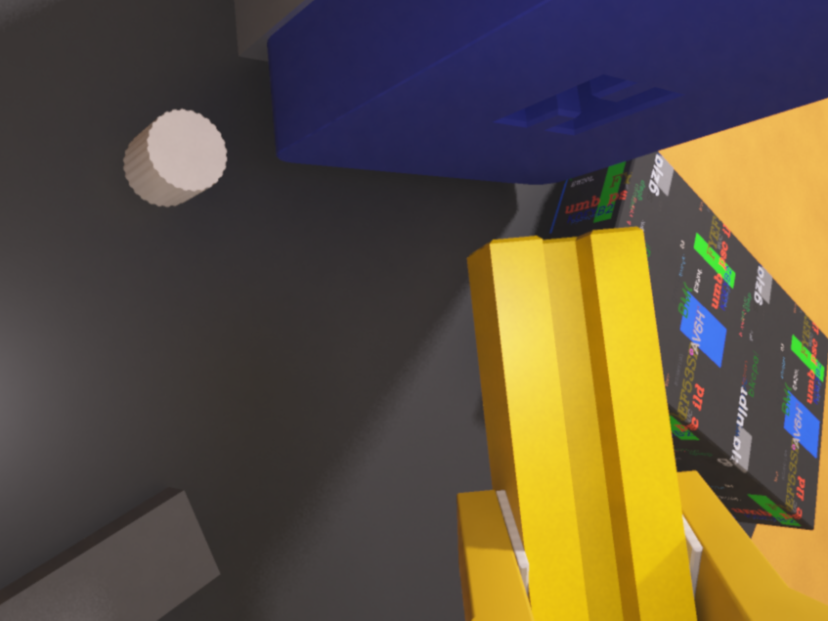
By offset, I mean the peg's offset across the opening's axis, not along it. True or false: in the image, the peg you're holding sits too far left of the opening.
True
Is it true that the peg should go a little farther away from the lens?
Yes
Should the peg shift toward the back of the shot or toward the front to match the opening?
Toward the back
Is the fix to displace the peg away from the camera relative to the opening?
Yes
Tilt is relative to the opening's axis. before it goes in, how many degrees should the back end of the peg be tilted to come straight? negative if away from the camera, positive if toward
+2°
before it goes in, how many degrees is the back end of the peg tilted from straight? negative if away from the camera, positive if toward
-2°
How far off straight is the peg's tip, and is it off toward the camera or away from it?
2°, toward the camera
